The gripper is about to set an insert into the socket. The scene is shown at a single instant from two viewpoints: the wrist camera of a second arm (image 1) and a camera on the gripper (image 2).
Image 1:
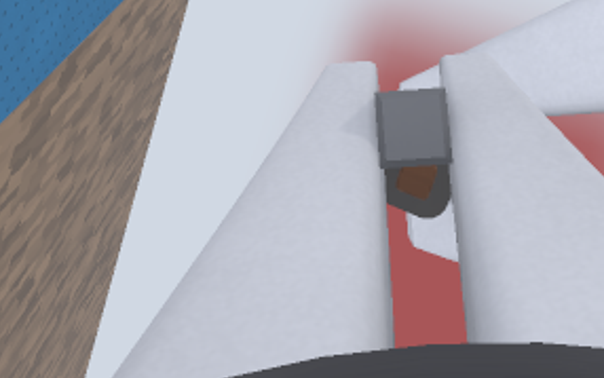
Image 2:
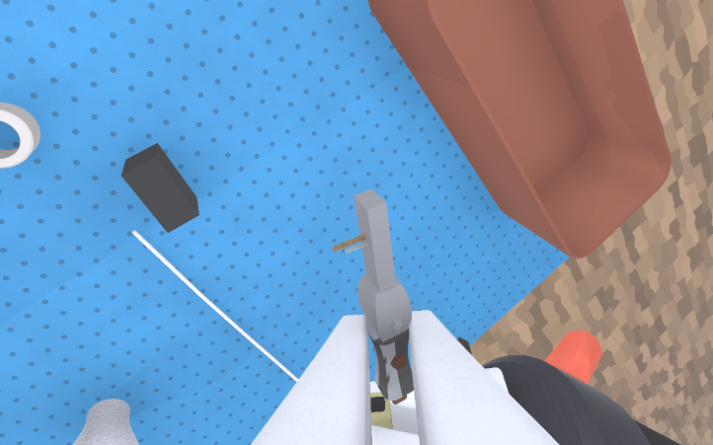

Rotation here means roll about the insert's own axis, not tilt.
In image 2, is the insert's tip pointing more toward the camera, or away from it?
away
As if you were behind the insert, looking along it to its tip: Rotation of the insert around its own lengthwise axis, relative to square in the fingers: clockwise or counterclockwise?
counterclockwise
